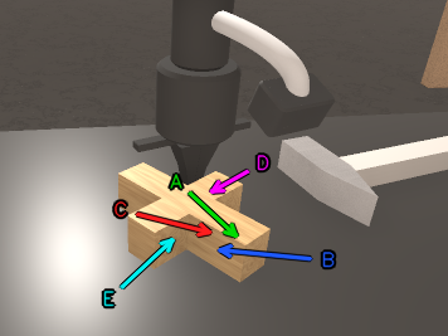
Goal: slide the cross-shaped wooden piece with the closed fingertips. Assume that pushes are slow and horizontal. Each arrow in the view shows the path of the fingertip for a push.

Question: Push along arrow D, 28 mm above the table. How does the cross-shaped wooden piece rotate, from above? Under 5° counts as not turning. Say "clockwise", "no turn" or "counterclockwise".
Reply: no turn
